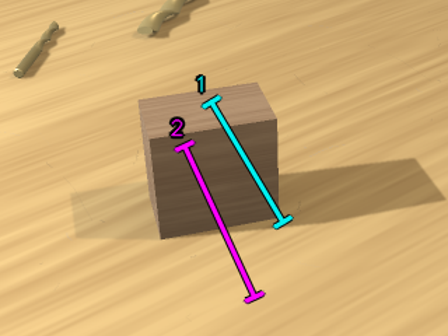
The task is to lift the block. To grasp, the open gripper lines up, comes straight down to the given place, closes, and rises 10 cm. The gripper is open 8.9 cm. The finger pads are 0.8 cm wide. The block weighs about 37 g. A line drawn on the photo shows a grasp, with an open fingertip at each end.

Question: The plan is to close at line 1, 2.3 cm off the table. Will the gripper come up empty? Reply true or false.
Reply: false
